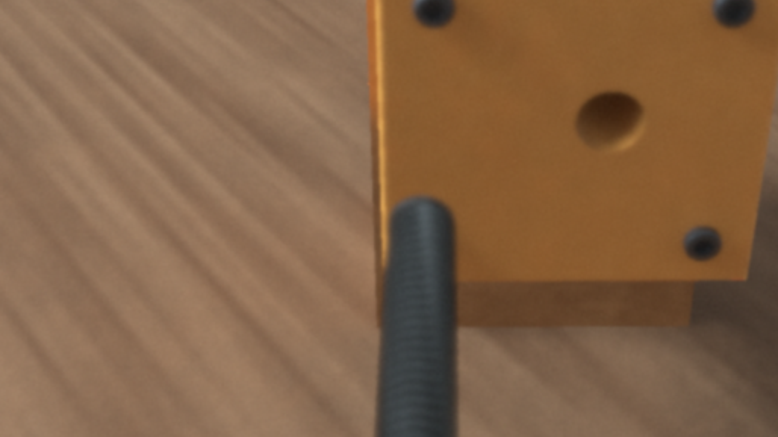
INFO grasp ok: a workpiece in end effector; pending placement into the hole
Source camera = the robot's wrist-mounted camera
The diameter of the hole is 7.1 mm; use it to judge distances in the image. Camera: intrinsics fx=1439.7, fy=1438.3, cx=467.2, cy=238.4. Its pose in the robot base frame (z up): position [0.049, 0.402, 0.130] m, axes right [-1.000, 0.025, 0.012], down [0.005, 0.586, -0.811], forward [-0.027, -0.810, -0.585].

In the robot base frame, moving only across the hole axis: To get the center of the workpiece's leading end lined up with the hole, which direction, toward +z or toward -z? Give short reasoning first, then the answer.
Move to the right ≈ 18.2 mm, along [-0.99, 0.00, 0.12]
Move further from the camera ≈ 5.9 mm, along [-0.12, 0.00, -0.99]
z: 18.2 × 0.12 + 5.9 × -0.99 = -3.7 mm
=> -z
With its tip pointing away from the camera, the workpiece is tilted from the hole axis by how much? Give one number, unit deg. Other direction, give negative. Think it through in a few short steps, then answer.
If it were straight, the workpiece would be seen about 35° from end-on
It's seen about 34° from end-on
Its tail end leans 35 - 34 = 1° nearer to the camera, so its tip points further from the camera
=> 1
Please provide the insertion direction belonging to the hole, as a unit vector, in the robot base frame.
[0.00, -1.00, 0.00]
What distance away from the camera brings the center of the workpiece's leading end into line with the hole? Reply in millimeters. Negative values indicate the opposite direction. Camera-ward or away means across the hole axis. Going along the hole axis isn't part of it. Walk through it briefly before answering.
Tip at (421, 222), hole at (610, 121)
Gap along the axis ≈ 22.4 mm
Pushed straight in, it lands at (422, 90)
Its miss has a component of 51.0 px nearer to the camera
Scale that way ≈ 8.7 px/mm
Offset = 51.0 / 8.7 = 5.9 mm
=> 5.9
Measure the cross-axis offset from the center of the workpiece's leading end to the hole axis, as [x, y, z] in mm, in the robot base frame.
[-18.8, 0.0, -3.6]
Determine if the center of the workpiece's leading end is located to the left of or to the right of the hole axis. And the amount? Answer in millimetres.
Left, 18.2 mm
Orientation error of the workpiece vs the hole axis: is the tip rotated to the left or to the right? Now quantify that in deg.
Right, 1°
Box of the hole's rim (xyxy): [575, 91, 645, 151]
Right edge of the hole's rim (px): (645, 118)
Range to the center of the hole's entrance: 14.5 cm
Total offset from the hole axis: 19.2 mm
